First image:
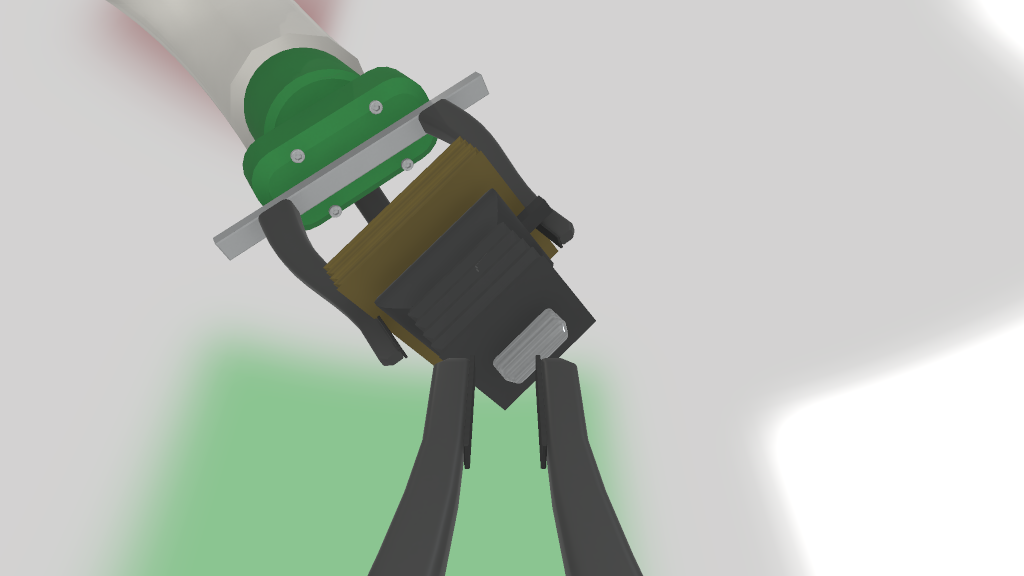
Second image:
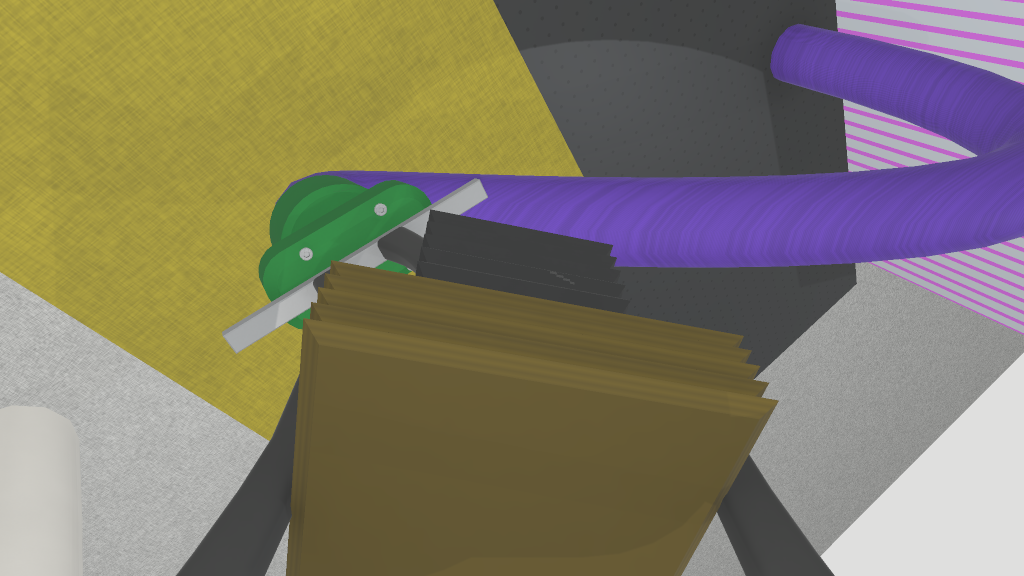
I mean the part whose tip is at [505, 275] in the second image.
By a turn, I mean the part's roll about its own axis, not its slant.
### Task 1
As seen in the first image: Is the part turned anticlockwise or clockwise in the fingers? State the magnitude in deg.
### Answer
anticlockwise, 12°
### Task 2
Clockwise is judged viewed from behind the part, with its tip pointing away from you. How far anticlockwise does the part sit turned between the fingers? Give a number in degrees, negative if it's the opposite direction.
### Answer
-12
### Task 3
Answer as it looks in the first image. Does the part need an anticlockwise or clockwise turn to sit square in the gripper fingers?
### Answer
clockwise
